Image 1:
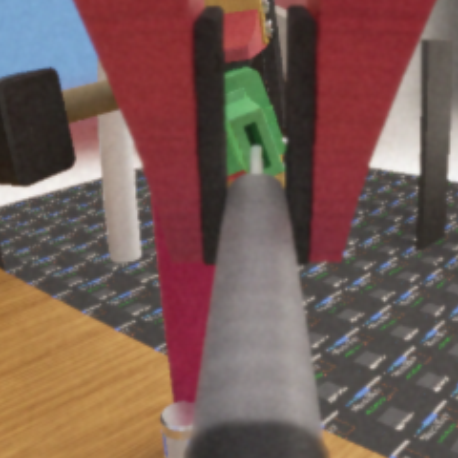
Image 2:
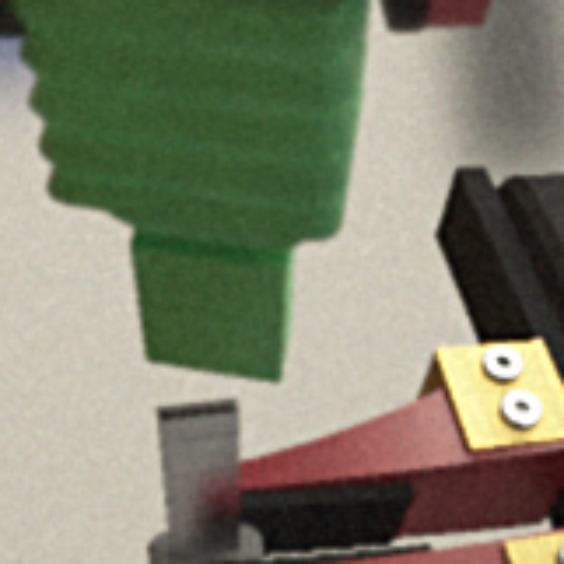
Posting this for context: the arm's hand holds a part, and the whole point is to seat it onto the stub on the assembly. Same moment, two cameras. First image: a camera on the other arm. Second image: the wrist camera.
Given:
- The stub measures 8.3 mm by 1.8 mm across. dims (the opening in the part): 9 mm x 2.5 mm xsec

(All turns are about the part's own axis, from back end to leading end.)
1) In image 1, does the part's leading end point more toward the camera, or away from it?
Toward

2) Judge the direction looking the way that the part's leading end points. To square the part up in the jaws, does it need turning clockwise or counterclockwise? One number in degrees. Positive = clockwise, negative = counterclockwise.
-13
